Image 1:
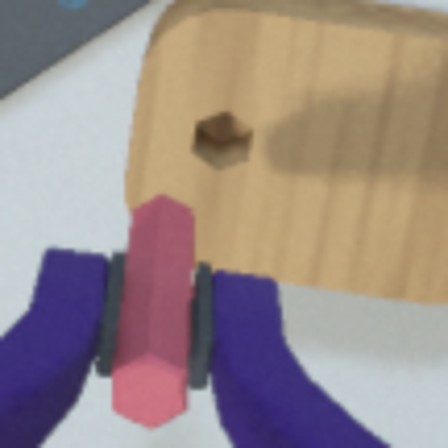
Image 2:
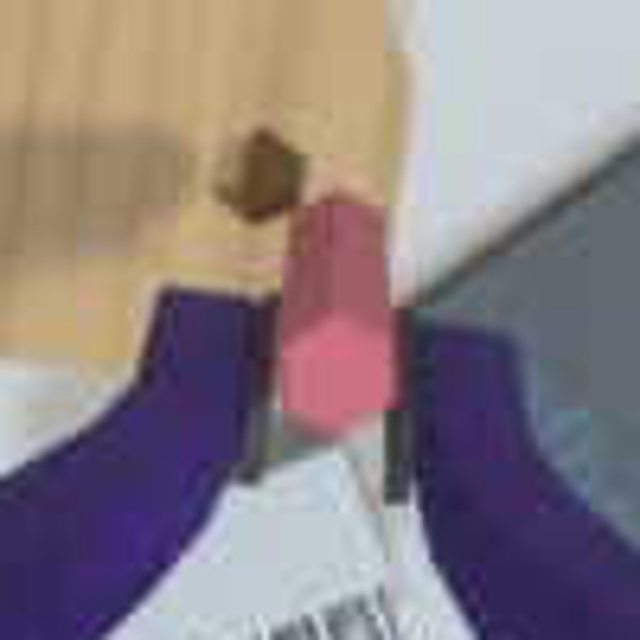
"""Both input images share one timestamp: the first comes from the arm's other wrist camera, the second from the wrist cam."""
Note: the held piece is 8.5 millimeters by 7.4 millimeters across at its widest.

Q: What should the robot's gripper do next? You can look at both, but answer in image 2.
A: Tilt the held piece's back end 2° right, pivoting on its tip. Twist it 10° clockwise, as seen from its back end. Shift the held piece 6.1 mm left and 0.6 mm up in the image. Then push it straight in.
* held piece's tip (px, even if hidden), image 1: (163, 223)
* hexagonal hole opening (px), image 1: (222, 141)
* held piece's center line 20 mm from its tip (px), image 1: (157, 302)
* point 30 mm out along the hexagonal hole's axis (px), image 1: (213, 245)
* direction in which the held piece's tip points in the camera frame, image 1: [0.02, -0.29, 0.96]
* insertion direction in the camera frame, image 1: [0.05, -0.31, 0.95]
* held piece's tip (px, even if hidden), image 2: (339, 239)
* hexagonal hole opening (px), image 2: (260, 177)
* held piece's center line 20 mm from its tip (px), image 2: (337, 300)
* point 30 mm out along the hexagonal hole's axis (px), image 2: (259, 242)
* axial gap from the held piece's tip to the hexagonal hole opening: 25.8 mm
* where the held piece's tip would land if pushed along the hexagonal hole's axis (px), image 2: (330, 183)
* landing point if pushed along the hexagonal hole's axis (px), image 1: (177, 136)
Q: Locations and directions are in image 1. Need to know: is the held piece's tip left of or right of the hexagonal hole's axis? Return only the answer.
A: left
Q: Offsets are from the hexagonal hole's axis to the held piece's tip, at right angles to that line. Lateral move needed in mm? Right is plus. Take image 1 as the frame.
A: 6.2 mm
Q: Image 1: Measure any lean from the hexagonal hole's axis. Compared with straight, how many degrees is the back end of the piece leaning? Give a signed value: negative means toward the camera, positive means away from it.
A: -2°
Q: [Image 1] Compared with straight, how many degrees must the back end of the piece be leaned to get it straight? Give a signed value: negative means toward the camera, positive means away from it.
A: +2°
